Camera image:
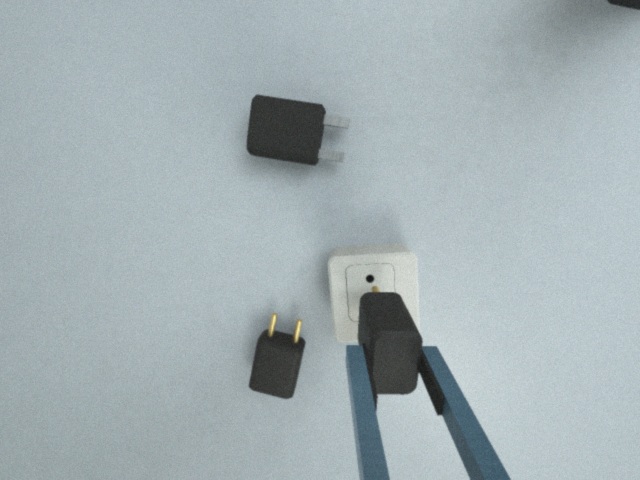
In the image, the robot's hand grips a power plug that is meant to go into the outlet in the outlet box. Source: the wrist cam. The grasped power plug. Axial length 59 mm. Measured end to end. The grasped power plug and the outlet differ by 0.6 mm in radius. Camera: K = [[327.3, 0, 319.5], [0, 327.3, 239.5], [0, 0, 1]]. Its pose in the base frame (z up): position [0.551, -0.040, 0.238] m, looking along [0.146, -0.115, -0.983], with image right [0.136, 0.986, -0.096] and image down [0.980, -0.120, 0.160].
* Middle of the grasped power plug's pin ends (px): x=373, y=302
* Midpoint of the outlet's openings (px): x=370, y=293
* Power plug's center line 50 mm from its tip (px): x=390, y=354
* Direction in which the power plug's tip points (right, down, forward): [0.00, -0.31, 0.95]
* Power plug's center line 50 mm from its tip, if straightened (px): x=380, y=339
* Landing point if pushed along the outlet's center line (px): x=373, y=299
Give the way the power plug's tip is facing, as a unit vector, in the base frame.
[-0.17, -0.08, -0.98]
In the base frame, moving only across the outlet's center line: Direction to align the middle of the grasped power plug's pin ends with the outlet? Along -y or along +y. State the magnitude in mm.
-y, 1.0 mm
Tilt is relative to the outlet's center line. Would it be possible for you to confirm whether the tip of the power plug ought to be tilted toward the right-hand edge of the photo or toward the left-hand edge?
It ought to be tilted toward the right-hand edge.
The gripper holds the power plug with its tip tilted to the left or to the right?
The tip is tilted to the left.
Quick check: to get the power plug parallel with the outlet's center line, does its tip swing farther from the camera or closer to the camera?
Farther
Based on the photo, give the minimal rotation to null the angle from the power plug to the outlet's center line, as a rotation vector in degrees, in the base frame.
[4, -10, 0]
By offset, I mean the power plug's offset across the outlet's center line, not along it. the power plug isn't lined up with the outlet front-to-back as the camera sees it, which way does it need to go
forward, toward the camera
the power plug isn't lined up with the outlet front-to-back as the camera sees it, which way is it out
back, away from the camera
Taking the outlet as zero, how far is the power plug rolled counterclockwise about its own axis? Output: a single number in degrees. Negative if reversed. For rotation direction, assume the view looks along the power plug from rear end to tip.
-6
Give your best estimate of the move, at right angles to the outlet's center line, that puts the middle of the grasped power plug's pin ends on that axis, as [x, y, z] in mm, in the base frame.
[-4.2, -1.0, 0.0]
